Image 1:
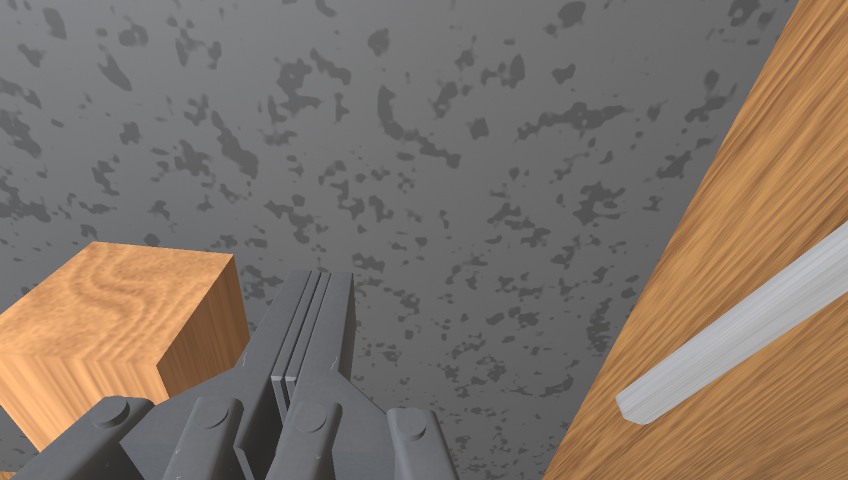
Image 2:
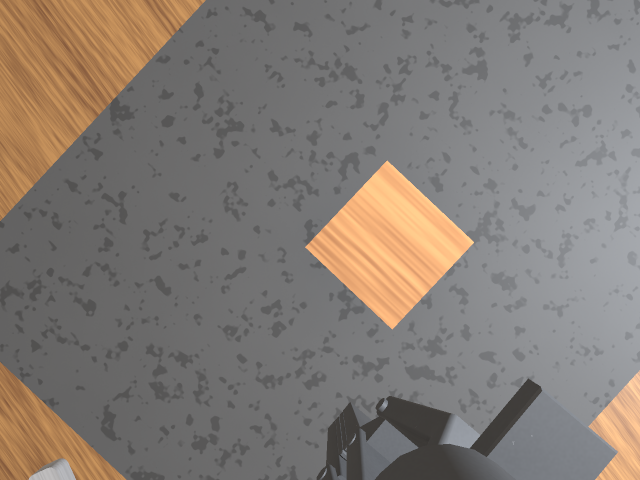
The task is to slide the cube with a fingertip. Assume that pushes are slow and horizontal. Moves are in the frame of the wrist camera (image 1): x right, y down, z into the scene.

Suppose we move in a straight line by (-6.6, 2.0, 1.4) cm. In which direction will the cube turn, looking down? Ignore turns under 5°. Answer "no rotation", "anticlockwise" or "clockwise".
anticlockwise

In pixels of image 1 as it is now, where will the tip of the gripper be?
(105, 362)

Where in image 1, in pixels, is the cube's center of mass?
(142, 347)

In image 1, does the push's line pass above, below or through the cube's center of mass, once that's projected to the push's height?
Above it
